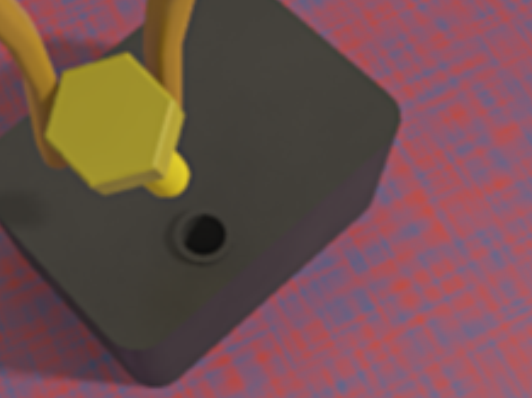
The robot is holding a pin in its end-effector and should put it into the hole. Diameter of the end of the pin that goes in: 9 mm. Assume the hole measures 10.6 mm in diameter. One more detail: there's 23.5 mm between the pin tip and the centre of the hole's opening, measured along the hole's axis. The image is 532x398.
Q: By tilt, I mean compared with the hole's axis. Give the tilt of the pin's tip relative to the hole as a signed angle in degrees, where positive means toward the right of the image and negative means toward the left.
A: +7°
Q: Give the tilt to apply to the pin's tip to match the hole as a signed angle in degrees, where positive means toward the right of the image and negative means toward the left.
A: -7°
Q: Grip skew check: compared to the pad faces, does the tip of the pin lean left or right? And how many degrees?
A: right, 21°
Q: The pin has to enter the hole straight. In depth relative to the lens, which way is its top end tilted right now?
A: Toward the lens
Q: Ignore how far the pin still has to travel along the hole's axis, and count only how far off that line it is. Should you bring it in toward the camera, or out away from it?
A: In toward the camera
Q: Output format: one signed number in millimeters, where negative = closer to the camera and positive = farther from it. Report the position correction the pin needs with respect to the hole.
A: -4.4
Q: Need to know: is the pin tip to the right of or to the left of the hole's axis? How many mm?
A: left, 6.1 mm
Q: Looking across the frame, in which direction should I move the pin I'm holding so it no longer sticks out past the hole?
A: To the right.
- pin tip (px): (166, 175)
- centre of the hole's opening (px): (203, 234)
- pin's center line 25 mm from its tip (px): (143, 153)
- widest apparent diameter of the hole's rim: 45 px
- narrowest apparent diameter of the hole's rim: 41 px
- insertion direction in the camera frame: [0.07, 0.30, 0.95]
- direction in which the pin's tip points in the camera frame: [0.14, -0.01, 0.99]
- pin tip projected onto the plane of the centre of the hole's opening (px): (175, 221)
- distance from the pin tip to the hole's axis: 7.5 mm
